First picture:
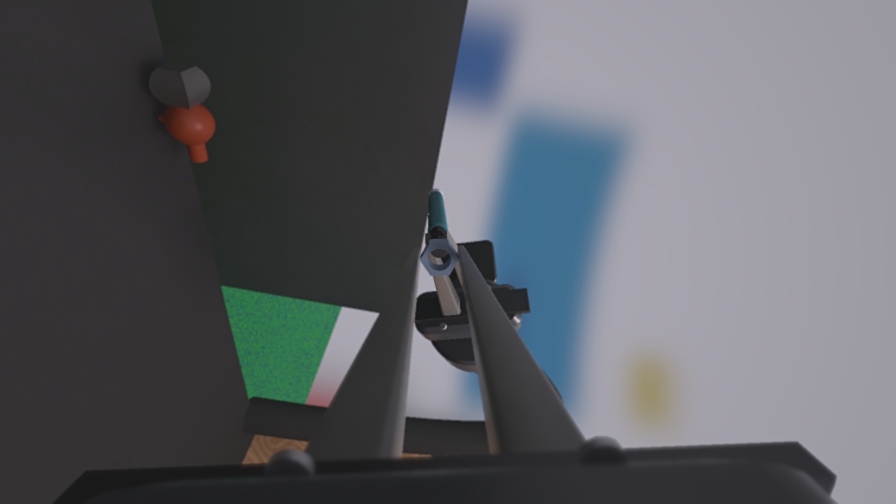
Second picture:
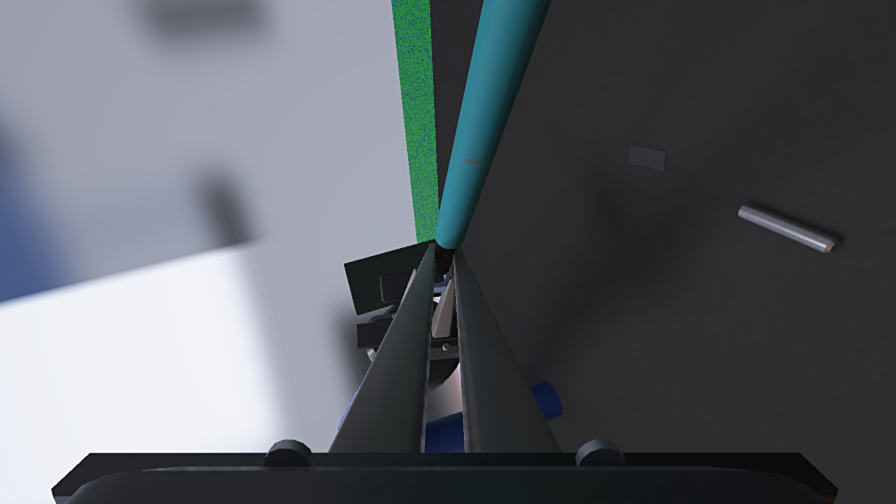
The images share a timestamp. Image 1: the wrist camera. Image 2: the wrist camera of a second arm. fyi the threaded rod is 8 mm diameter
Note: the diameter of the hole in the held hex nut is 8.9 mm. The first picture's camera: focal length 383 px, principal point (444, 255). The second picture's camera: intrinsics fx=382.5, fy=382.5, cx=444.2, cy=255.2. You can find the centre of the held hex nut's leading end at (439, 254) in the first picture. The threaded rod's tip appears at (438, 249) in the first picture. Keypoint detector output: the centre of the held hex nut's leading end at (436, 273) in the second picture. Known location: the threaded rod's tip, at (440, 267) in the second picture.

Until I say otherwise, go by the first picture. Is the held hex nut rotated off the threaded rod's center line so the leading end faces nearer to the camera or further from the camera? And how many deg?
0 degrees

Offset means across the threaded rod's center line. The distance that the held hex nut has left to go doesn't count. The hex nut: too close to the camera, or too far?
Too close
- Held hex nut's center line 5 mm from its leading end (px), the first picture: (439, 258)
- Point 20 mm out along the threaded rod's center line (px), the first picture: (439, 266)
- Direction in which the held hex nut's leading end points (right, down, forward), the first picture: [-0.02, -0.33, 0.95]
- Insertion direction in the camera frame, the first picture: [-0.03, -0.33, 0.94]
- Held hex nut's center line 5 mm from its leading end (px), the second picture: (435, 278)
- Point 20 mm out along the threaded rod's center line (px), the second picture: (435, 284)
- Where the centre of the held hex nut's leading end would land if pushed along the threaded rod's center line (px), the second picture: (439, 261)
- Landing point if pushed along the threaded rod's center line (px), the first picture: (438, 244)

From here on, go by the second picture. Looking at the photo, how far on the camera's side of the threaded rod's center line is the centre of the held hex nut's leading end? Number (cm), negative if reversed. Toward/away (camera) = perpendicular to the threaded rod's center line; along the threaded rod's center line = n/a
-0.2

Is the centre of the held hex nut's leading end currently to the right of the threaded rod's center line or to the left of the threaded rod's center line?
Left

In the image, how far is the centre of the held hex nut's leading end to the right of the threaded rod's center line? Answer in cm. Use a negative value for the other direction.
-0.1
